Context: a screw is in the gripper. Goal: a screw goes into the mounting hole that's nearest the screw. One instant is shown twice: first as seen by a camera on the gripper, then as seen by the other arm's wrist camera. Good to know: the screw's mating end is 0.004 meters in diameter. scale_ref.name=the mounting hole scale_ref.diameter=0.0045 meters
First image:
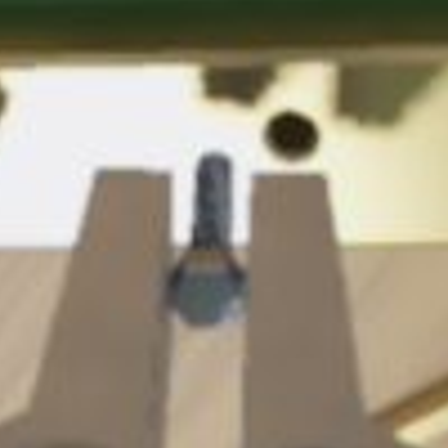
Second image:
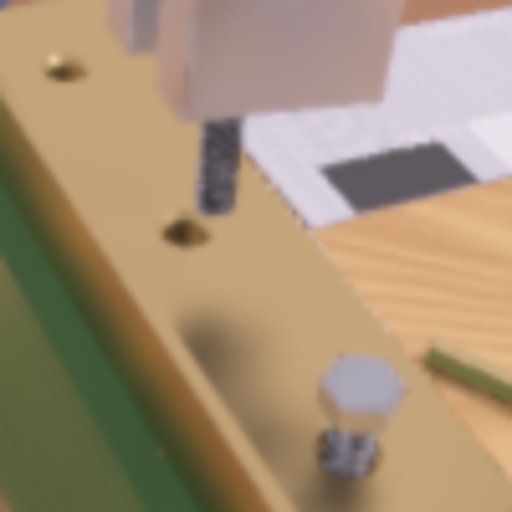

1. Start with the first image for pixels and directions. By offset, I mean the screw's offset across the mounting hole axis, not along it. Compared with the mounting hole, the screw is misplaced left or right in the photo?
Left
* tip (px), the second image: (214, 207)
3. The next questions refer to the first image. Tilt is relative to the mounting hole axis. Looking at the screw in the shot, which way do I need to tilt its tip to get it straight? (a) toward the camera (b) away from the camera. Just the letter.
b
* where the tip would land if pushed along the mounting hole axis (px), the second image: (208, 267)
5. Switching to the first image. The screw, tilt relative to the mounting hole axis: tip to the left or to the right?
left
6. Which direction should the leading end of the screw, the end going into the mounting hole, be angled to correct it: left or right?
right
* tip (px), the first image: (214, 166)
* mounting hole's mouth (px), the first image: (291, 137)
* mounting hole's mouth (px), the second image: (185, 228)
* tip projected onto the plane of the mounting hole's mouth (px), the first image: (225, 133)
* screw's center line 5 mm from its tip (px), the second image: (218, 160)
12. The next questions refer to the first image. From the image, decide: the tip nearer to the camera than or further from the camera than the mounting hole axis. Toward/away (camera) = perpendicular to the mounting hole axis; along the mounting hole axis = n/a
further
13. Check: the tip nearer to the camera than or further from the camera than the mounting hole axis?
further
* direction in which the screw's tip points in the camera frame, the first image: [0.04, -0.46, 0.89]
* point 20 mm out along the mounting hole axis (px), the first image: (266, 233)
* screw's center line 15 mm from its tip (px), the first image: (210, 252)
